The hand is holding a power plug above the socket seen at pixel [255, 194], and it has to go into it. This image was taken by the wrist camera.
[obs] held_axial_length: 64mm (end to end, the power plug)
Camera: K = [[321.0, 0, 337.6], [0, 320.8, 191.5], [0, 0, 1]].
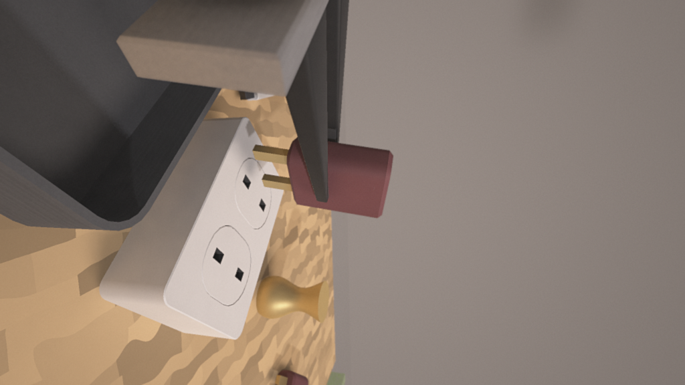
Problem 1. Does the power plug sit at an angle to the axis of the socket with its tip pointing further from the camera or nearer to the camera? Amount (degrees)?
nearer, 7 degrees
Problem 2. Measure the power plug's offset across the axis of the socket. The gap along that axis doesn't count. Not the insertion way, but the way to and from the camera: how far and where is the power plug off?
14.5 mm too close to the camera
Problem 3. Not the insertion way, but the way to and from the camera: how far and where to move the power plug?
14.5 mm farther from the camera
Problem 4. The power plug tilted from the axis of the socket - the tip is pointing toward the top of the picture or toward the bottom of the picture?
up
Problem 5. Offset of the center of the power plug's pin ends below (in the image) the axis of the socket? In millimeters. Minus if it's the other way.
-14.2
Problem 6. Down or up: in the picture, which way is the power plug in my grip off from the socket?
up
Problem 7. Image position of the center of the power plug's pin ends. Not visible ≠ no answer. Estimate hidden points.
x=259, y=166
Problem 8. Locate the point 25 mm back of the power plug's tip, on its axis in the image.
x=308, y=174
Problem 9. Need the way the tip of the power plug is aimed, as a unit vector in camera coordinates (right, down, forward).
[-0.98, -0.16, 0.11]
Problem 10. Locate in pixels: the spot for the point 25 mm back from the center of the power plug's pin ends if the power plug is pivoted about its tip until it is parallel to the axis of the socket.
x=307, y=166
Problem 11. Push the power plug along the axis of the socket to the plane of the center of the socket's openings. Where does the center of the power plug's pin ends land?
x=240, y=167
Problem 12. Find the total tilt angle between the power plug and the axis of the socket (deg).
11 degrees
